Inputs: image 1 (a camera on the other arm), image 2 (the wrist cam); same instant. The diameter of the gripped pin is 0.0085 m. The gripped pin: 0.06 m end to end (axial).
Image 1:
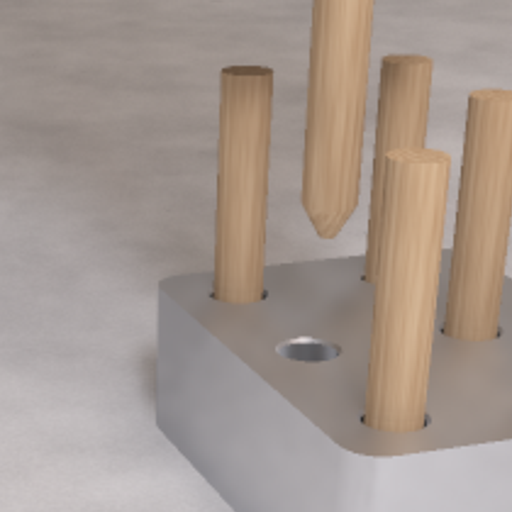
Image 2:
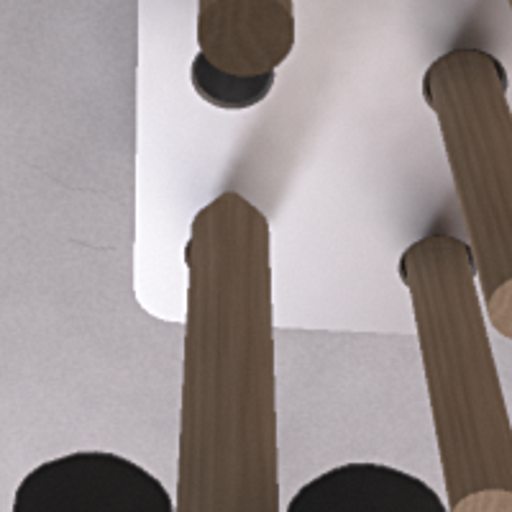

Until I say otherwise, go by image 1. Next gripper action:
Move the gripped pin 1.7 mm left and 3.3 mm to the far side. Then guide it straight in.
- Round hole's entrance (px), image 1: (308, 349)
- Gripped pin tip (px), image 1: (327, 236)
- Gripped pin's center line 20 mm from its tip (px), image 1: (336, 100)
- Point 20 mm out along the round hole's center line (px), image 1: (316, 224)
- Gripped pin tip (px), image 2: (230, 200)
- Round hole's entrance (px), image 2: (232, 74)
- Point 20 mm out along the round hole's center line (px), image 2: (231, 177)
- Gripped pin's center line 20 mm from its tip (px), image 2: (229, 337)
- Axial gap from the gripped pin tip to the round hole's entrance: 19.3 mm
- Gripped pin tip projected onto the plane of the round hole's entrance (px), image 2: (231, 99)
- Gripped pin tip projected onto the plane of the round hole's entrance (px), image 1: (318, 357)
